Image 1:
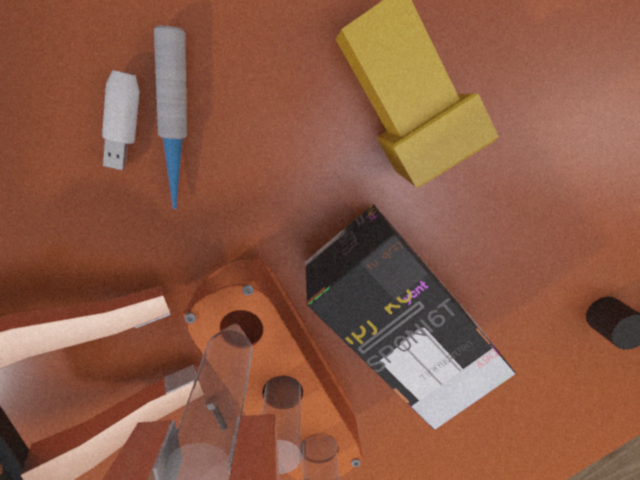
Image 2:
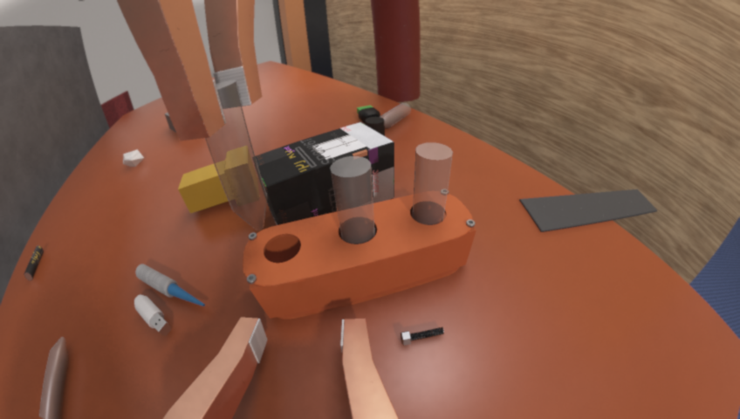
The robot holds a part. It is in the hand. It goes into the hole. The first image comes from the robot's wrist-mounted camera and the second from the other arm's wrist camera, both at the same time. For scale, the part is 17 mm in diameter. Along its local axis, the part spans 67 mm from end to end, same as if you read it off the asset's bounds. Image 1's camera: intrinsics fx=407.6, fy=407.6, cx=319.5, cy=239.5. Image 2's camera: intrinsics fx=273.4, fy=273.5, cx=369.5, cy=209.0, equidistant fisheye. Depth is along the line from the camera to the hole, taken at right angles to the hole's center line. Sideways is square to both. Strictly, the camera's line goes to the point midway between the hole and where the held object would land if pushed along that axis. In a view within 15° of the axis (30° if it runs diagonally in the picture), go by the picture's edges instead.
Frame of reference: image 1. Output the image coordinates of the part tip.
[235, 328]
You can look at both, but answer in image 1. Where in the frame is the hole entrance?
[241, 329]
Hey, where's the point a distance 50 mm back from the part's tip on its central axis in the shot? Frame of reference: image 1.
[212, 420]
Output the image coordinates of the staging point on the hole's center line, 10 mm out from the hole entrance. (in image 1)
[238, 342]
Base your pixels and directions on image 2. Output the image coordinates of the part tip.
[259, 227]
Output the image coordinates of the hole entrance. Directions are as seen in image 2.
[281, 247]
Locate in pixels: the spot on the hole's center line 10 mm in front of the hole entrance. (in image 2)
[276, 233]
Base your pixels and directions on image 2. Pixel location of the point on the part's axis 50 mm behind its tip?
[224, 128]
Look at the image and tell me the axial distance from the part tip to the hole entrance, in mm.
12.9 mm
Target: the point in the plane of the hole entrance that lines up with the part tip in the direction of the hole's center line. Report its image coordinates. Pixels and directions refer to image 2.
[267, 246]
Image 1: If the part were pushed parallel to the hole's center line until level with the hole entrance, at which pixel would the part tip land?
[239, 313]
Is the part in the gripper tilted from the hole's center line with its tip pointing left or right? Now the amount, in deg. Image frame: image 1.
left, 1°
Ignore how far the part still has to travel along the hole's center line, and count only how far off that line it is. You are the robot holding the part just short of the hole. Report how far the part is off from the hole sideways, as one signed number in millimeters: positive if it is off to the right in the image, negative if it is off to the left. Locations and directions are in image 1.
-2.7 mm
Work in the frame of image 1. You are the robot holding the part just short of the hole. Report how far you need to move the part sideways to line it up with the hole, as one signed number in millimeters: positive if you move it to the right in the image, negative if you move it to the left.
+2.7 mm
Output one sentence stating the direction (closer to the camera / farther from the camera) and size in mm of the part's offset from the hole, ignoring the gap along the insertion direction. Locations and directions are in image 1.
The part is 7.7 mm closer to the camera.
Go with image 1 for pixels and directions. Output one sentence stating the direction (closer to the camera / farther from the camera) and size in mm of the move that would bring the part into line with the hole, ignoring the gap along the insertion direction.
Move it 7.7 mm farther from the camera.
